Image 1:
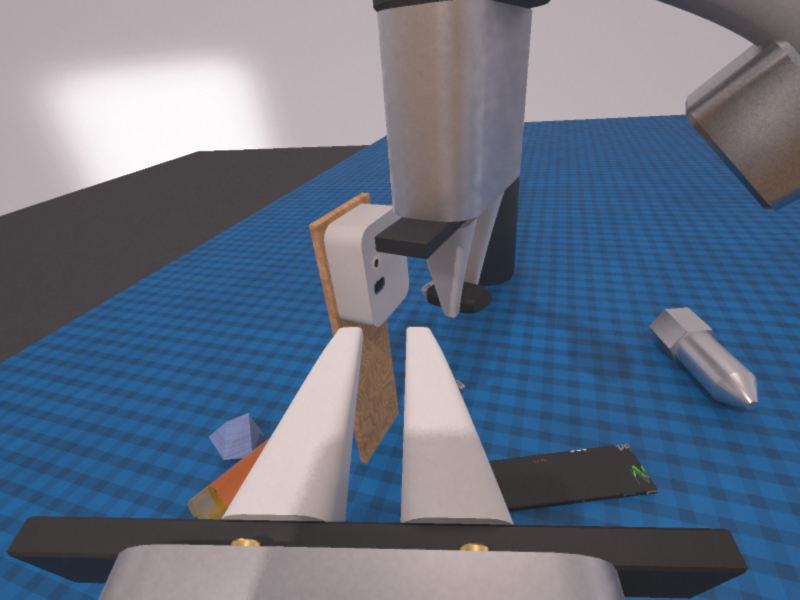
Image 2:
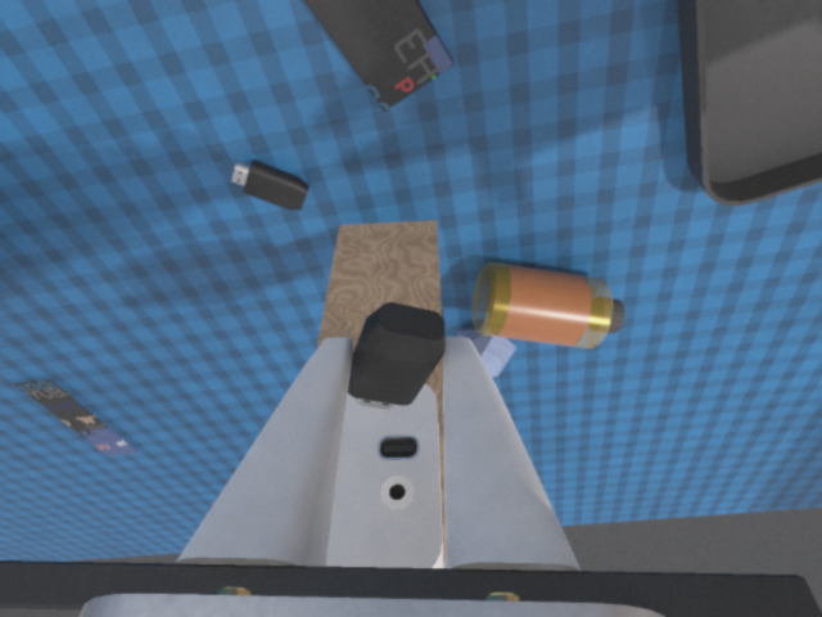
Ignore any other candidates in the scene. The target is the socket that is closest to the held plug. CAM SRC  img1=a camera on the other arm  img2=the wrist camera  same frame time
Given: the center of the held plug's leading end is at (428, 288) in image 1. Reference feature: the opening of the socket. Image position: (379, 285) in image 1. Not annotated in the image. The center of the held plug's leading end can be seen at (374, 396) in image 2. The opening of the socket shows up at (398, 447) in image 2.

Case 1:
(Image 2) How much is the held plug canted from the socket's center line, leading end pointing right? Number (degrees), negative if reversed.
-17.6

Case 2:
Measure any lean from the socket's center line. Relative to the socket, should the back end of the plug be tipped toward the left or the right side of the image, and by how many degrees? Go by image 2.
Toward the left side, 17.6 degrees

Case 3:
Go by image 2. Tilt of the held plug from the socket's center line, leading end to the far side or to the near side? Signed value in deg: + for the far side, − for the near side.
+12.0

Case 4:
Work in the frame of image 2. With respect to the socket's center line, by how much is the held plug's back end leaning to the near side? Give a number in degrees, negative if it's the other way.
+12.0
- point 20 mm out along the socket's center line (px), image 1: (412, 290)
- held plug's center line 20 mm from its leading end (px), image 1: (457, 295)
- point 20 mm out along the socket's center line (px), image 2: (392, 410)
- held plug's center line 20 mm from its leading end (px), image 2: (394, 358)
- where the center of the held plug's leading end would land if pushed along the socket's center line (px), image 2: (386, 450)
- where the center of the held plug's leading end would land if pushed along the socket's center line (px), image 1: (382, 280)

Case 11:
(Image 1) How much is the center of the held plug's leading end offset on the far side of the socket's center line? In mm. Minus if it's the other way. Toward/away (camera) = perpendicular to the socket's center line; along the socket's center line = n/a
+2.6

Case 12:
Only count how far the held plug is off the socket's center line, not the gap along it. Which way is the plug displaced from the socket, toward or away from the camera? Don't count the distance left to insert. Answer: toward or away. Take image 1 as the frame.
away
